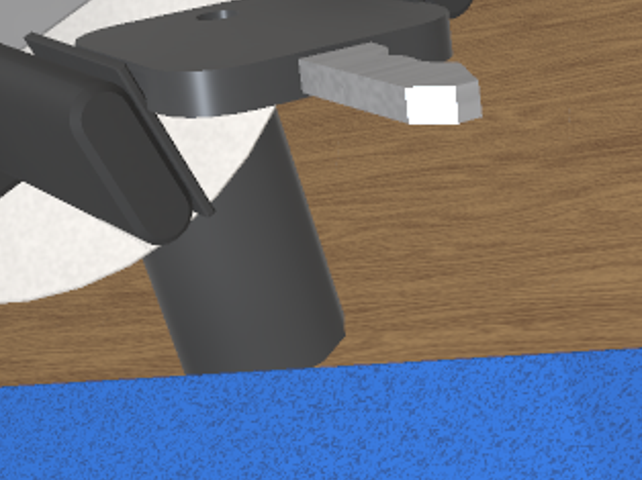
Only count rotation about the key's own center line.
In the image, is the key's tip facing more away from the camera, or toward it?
Toward

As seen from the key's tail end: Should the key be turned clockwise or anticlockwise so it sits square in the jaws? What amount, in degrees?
24° clockwise
